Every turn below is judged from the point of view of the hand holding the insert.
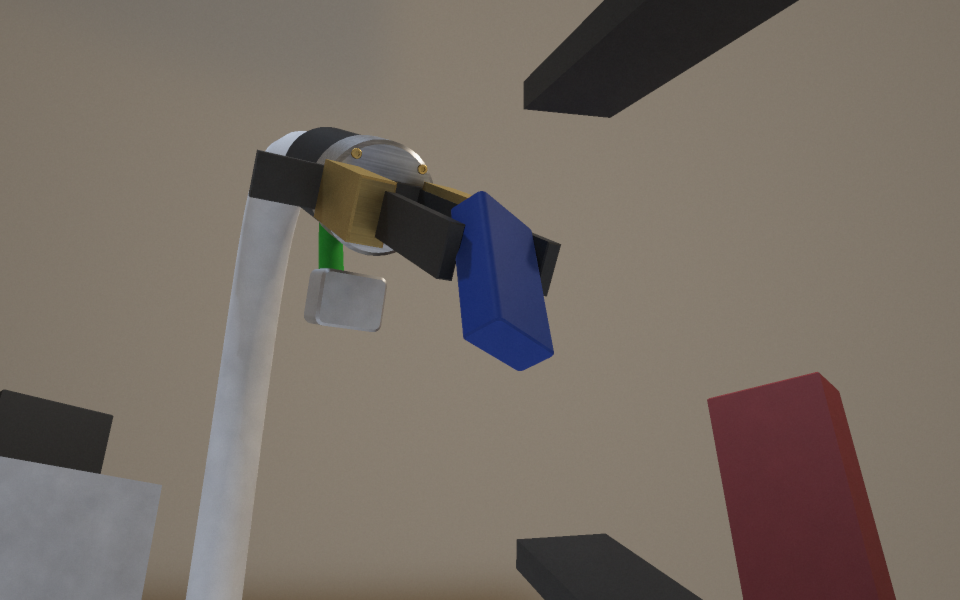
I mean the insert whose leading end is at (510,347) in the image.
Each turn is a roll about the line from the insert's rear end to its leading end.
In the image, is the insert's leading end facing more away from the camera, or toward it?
toward
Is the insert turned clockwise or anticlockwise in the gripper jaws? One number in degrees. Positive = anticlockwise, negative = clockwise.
23.7
